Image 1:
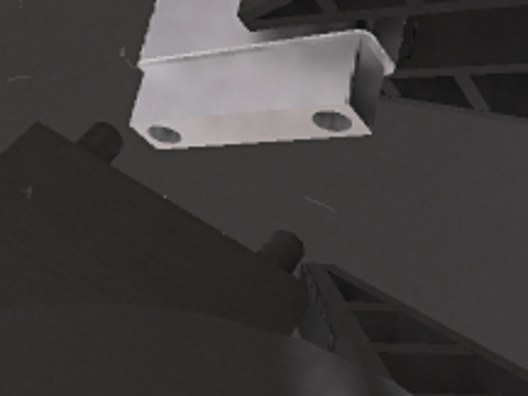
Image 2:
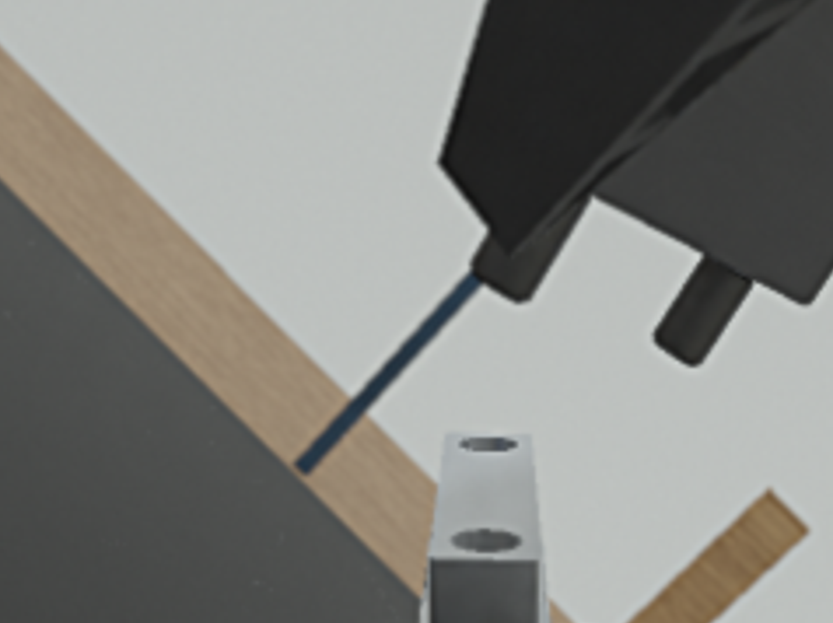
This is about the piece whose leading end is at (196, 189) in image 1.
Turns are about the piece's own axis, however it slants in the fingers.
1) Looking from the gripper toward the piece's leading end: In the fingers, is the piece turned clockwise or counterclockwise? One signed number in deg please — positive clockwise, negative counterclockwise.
+13
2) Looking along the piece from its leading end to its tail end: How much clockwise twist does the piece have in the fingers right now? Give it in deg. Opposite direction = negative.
-13
